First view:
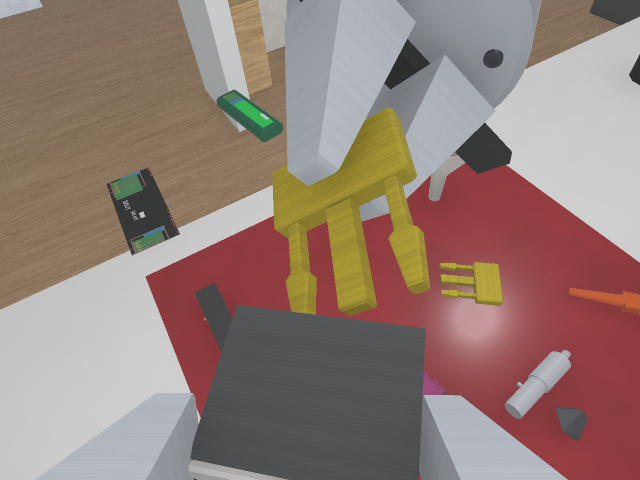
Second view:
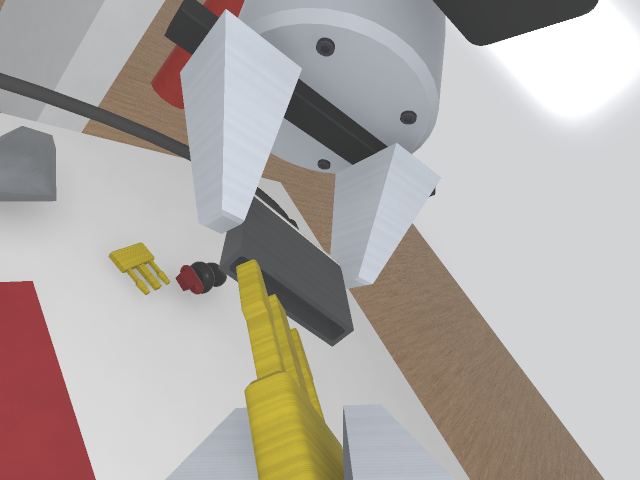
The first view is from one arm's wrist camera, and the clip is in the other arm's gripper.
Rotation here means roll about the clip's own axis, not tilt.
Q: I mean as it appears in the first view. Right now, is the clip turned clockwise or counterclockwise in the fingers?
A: clockwise

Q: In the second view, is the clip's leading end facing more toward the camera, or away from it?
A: away

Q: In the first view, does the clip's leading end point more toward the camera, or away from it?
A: toward
